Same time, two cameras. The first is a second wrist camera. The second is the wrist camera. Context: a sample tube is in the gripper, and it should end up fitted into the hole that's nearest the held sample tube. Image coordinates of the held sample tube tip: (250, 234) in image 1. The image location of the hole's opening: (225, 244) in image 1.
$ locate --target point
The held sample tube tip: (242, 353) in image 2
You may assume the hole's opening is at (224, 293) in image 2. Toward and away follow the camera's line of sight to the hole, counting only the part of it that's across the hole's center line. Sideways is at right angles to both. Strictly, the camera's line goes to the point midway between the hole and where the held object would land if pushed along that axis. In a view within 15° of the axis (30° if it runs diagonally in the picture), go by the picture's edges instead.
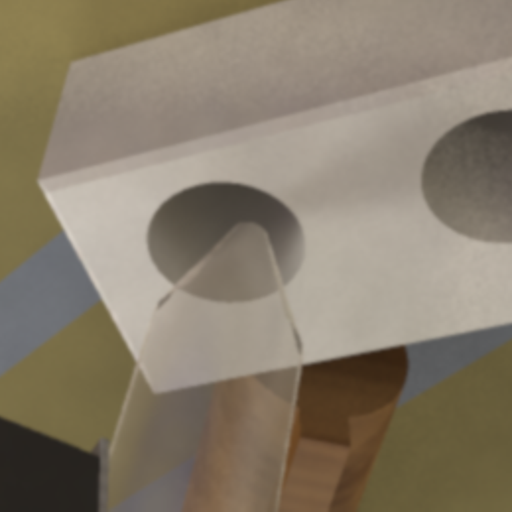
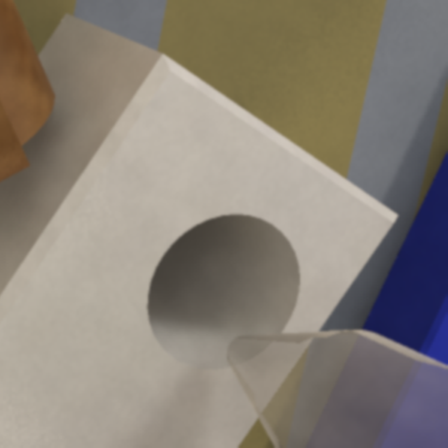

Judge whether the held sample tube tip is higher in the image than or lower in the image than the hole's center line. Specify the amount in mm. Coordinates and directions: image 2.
lower, 3.7 mm

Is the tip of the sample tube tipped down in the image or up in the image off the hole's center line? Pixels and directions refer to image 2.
down

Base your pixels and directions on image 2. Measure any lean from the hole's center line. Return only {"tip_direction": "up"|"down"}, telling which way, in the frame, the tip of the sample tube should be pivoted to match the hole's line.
{"tip_direction": "up"}

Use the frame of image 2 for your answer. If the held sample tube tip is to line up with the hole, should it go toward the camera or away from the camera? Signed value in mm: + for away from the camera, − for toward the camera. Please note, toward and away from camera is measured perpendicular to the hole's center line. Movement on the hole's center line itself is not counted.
-3.8

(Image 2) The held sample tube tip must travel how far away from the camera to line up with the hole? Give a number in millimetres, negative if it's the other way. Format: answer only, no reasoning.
-3.8
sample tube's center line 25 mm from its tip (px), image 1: (202, 439)
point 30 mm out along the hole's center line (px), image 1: (214, 480)
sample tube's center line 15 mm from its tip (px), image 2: (359, 421)
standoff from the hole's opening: 3.1 mm
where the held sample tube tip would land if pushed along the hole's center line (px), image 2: (224, 337)
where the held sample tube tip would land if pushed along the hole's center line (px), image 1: (250, 215)

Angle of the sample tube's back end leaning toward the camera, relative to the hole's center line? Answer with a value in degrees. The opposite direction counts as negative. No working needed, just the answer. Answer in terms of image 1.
-5

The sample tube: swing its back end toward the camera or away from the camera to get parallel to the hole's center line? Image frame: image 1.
toward

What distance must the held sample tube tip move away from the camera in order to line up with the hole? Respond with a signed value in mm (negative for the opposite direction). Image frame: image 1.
4.5

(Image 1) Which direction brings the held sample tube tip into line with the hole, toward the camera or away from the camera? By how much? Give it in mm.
away, 4.5 mm
